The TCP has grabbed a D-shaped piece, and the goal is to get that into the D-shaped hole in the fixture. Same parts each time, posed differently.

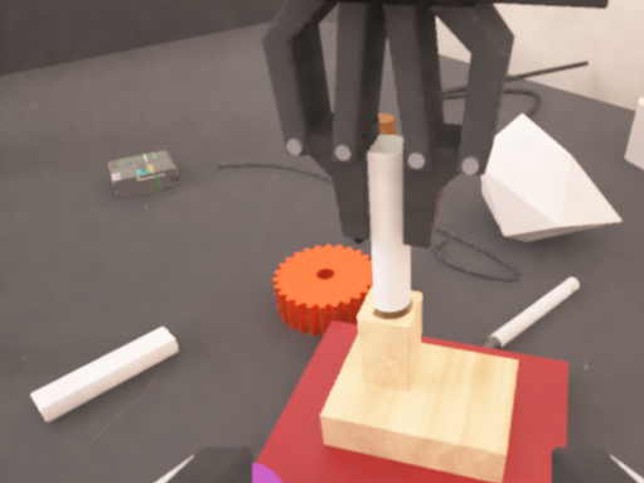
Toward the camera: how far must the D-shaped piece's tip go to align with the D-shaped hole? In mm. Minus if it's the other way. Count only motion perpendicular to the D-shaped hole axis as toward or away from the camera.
0.0
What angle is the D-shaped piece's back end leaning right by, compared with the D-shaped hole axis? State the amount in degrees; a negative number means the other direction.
0.0
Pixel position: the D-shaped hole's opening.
[390, 304]

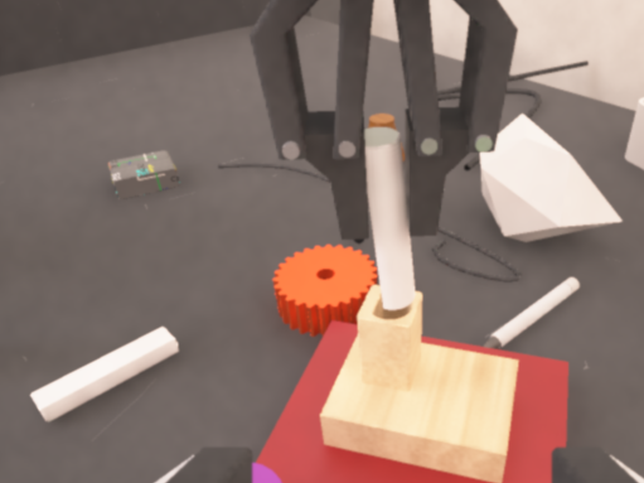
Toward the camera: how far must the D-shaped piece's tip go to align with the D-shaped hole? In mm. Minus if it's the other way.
-3.8
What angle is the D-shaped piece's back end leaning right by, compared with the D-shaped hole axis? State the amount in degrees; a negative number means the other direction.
-4.5
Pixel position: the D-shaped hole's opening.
[390, 304]

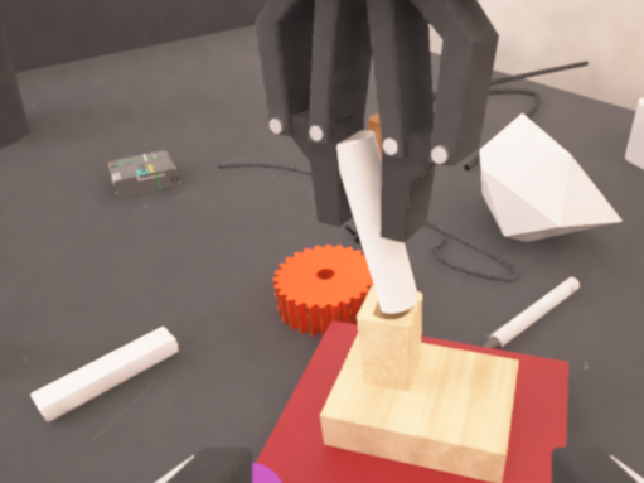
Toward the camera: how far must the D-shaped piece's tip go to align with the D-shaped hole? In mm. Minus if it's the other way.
-3.8
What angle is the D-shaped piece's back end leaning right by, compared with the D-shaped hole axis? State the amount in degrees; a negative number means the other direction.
-13.2
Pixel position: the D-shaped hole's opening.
[390, 304]

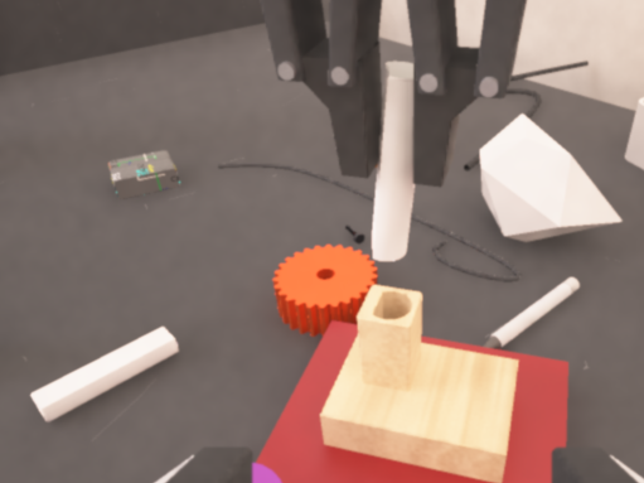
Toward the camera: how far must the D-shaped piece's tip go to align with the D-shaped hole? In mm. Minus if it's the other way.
-0.9
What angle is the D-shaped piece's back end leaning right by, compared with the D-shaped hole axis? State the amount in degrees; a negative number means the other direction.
5.8
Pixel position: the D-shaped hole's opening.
[390, 304]
